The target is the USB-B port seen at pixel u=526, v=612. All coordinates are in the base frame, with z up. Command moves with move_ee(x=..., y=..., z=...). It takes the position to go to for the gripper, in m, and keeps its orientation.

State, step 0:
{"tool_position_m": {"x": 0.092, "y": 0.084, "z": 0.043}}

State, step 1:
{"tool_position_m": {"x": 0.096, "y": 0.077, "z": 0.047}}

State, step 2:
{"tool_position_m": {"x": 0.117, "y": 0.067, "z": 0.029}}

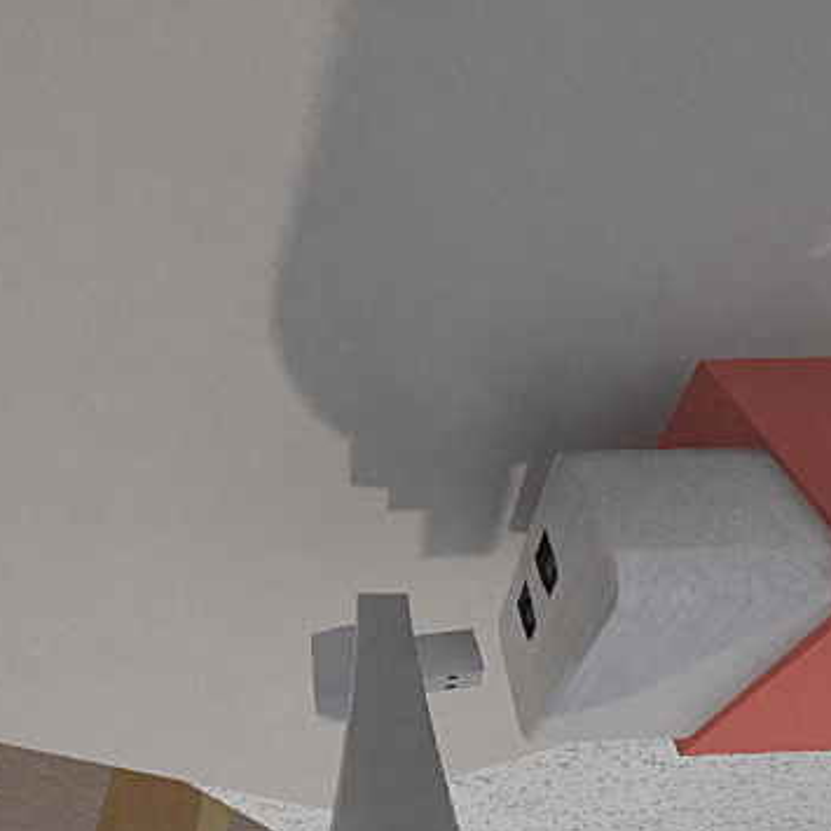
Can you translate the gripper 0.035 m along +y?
move_ee(x=0.117, y=0.102, z=0.029)
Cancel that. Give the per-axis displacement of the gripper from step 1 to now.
{"x": 0.021, "y": -0.010, "z": -0.018}
